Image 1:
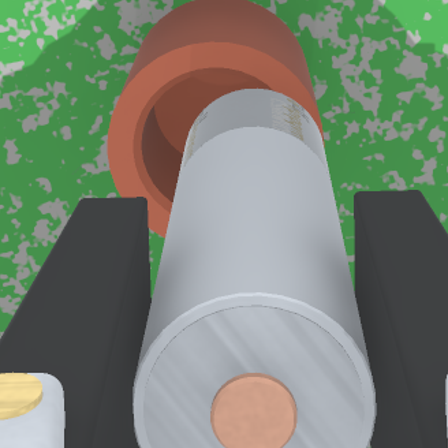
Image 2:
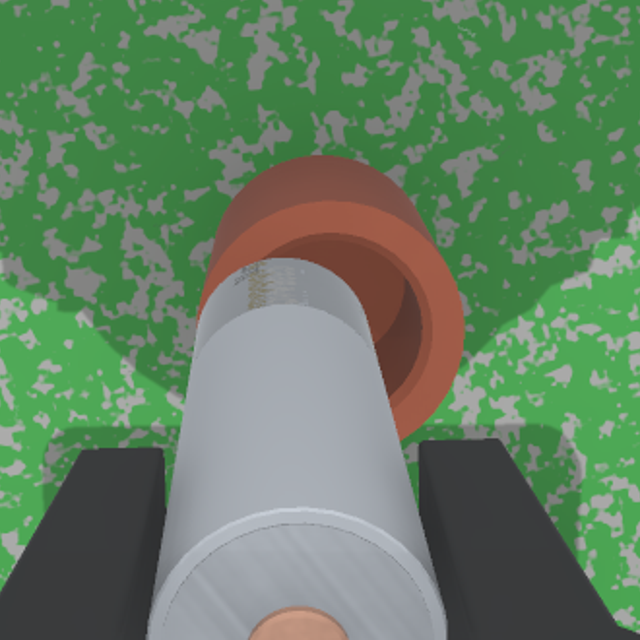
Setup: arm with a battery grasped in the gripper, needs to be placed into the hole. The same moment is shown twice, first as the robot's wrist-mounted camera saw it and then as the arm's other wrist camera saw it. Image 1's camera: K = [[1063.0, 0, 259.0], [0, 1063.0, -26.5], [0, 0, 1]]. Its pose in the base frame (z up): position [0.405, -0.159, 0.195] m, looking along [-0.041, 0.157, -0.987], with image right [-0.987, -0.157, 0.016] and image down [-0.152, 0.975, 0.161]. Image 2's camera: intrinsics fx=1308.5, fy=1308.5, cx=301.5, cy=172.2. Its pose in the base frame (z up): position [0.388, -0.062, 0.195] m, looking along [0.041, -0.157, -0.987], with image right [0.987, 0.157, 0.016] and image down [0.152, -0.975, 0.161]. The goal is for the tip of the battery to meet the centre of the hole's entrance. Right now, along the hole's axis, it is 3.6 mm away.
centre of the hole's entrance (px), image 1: (215,147)
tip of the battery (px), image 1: (254,155)
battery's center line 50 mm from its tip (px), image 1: (254,305)
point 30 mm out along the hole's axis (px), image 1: (210,224)
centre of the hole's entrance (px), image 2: (330,332)
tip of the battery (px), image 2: (283,340)
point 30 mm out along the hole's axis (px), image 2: (341,416)
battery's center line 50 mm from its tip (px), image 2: (291,523)
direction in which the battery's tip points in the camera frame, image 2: [-0.03, -0.18, 0.98]
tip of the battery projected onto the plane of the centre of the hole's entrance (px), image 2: (283,332)
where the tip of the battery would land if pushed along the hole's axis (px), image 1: (254,148)
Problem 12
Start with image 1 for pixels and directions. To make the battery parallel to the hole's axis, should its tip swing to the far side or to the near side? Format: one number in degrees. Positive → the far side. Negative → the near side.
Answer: -1
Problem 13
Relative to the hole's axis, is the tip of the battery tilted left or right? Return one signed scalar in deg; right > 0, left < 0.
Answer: 1
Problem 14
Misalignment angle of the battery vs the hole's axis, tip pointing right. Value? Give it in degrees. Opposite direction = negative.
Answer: 1
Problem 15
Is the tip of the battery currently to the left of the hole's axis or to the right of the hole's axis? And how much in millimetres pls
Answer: right, 6 mm
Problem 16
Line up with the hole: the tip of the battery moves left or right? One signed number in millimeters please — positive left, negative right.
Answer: 6
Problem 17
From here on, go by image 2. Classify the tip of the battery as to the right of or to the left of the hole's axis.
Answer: left
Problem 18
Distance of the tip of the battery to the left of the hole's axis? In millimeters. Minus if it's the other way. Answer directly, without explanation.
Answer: 6
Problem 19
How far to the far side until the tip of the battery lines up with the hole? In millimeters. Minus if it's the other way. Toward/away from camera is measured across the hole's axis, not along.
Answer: 0
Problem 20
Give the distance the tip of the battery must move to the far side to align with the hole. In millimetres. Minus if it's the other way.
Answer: 0
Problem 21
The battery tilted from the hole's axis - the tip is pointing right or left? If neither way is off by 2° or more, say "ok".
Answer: ok
